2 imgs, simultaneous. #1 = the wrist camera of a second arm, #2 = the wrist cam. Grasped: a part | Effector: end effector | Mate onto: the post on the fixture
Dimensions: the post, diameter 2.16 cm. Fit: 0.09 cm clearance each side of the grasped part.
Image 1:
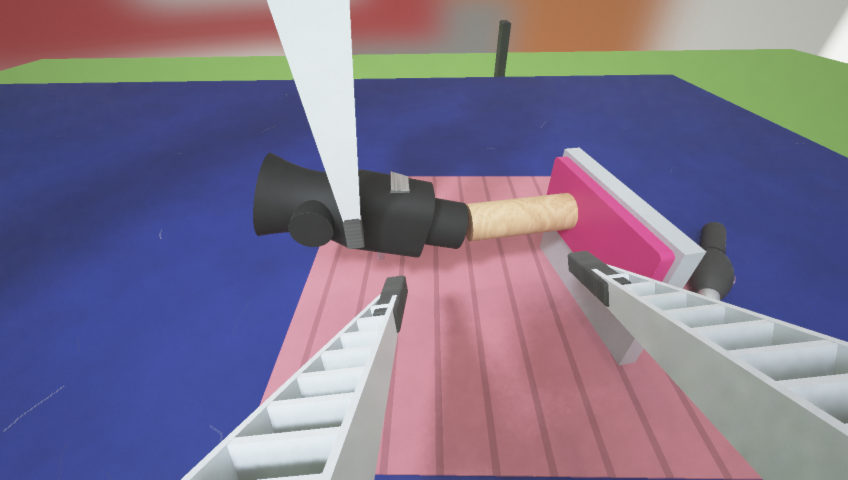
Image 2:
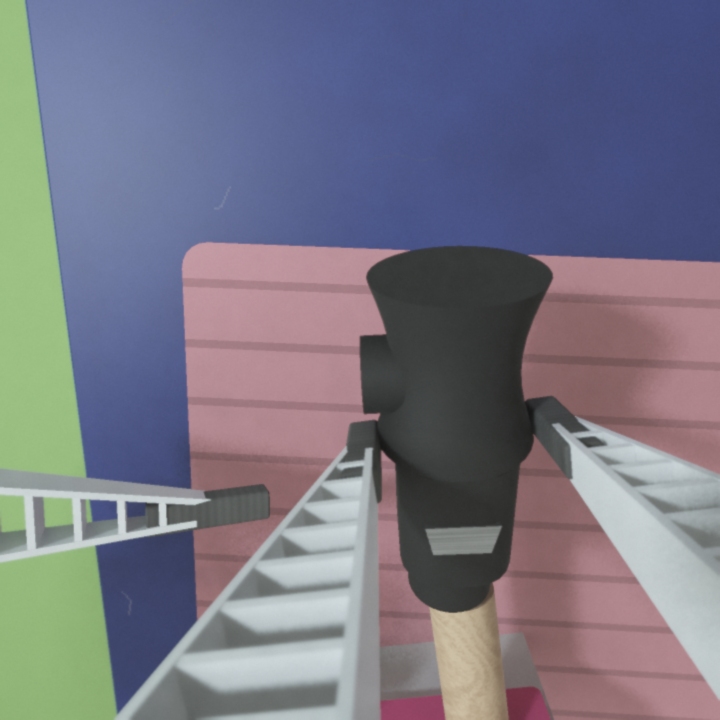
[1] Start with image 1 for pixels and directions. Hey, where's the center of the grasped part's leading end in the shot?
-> [460, 225]
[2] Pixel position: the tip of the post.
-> [467, 222]
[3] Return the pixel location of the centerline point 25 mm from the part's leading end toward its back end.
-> [416, 219]
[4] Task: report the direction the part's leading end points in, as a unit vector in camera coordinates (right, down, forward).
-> [0.97, 0.15, 0.21]
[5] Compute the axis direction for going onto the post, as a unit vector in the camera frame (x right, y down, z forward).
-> [0.98, -0.12, 0.13]
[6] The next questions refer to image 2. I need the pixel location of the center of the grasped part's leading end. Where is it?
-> [448, 576]
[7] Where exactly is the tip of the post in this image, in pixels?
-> [460, 588]
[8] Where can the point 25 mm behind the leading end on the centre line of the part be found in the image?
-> [450, 520]
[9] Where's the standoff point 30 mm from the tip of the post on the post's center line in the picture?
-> [449, 505]
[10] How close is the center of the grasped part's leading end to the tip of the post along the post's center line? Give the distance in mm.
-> 5 mm
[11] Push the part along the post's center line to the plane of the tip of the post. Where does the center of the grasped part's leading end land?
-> [450, 591]
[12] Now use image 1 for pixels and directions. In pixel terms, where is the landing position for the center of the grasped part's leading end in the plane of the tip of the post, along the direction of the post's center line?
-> [469, 224]
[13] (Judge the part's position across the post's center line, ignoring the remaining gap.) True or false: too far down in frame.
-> True
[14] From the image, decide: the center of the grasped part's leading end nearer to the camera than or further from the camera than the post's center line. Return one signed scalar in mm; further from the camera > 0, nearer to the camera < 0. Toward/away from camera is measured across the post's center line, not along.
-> -3
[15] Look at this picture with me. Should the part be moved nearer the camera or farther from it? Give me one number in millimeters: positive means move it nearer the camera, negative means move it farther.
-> -3 mm
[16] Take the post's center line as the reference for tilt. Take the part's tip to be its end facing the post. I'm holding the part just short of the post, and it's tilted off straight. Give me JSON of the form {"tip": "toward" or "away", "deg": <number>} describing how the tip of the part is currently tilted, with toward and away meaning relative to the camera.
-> {"tip": "away", "deg": 5.0}
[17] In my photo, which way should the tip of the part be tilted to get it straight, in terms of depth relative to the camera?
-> Toward the camera
